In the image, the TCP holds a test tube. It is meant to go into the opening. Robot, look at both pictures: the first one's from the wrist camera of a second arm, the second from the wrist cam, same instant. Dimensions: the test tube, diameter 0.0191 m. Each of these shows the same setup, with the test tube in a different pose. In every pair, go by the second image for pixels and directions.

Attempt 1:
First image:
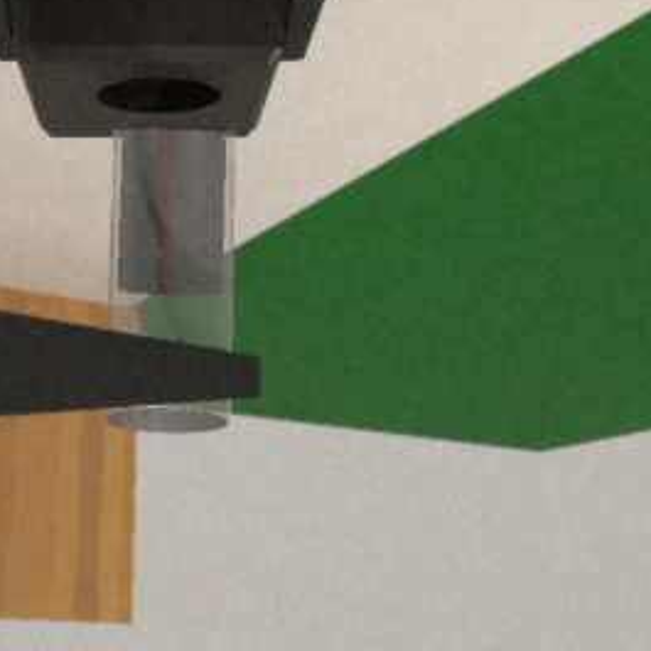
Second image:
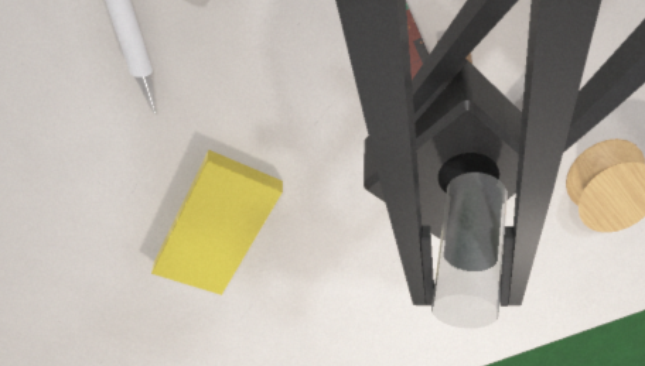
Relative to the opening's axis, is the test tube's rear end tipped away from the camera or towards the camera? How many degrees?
5 degrees away
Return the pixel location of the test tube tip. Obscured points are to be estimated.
(477, 191)
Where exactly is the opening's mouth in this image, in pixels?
(468, 177)
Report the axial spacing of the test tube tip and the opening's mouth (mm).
5

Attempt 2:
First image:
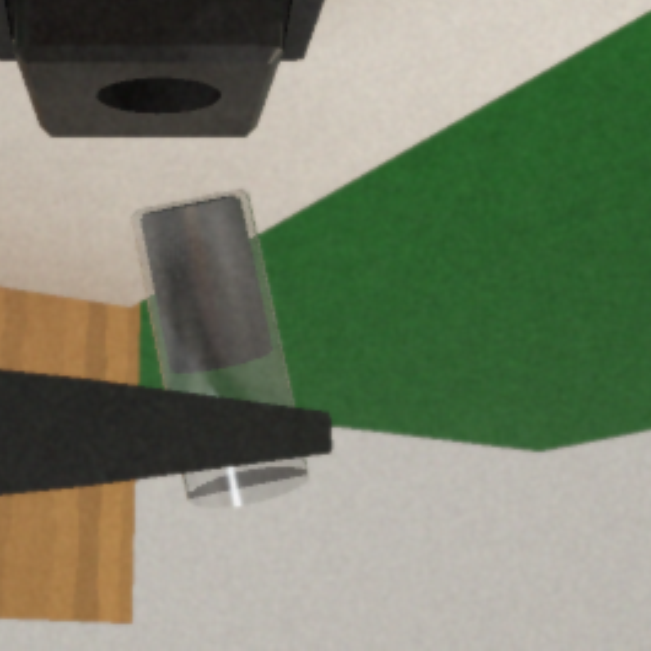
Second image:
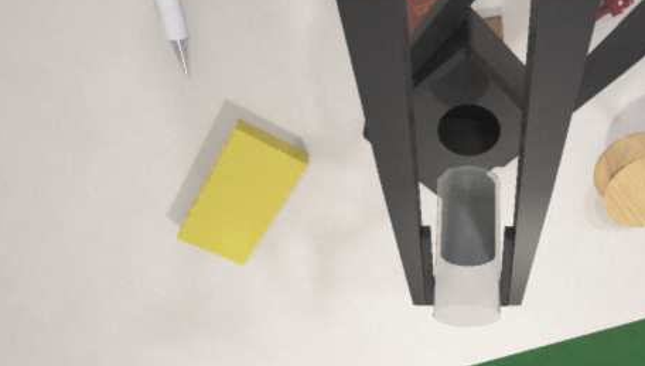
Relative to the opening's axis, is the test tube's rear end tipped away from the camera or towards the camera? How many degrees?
16 degrees away
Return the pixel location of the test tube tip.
(469, 180)
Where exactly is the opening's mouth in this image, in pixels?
(469, 131)
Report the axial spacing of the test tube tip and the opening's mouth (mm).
16

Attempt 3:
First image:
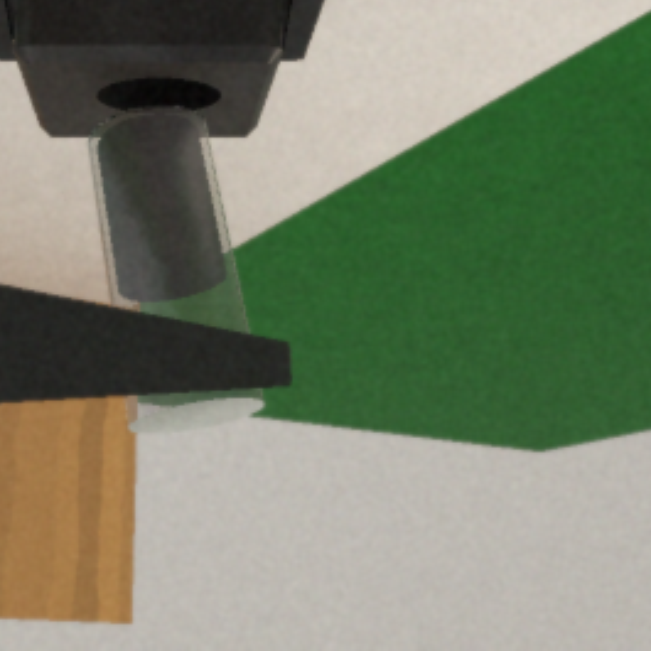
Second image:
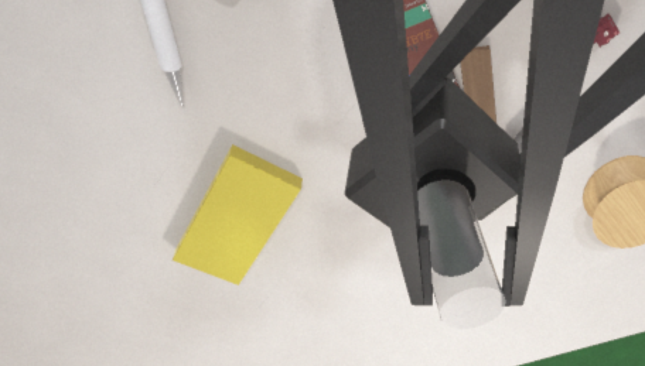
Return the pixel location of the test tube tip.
(439, 201)
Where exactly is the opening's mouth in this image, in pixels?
(445, 191)
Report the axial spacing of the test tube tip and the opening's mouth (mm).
5

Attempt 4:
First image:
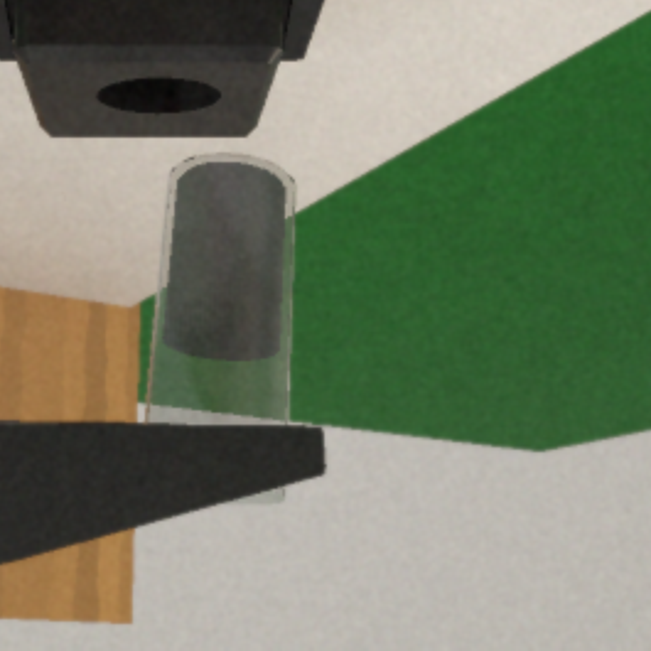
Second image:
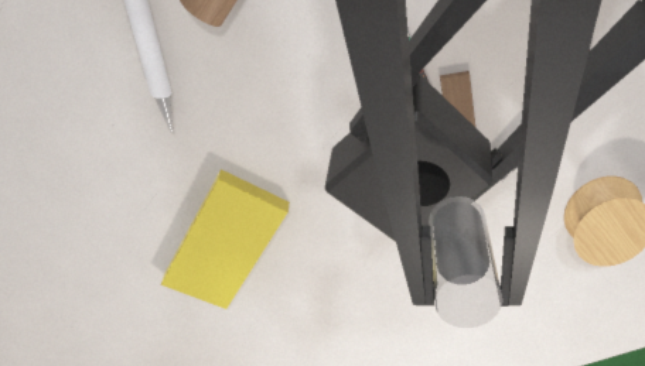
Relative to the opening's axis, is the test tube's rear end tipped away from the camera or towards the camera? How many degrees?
11 degrees towards
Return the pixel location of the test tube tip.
(457, 220)
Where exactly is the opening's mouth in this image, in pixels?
(421, 184)
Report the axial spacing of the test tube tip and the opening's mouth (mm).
14

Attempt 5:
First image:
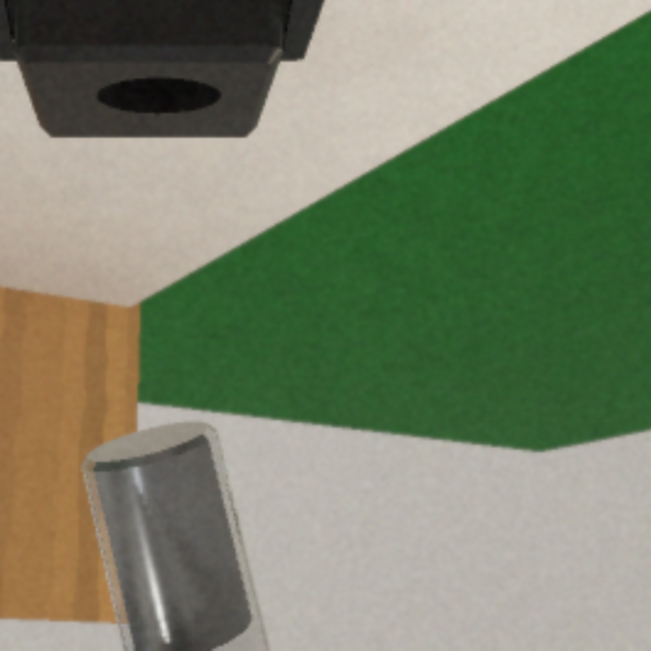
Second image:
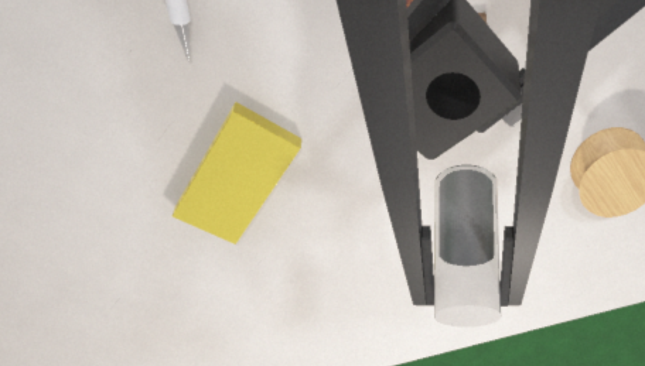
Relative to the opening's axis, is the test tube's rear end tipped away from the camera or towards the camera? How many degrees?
18 degrees away
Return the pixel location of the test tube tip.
(466, 180)
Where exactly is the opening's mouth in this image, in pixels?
(453, 96)
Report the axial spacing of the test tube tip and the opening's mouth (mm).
52
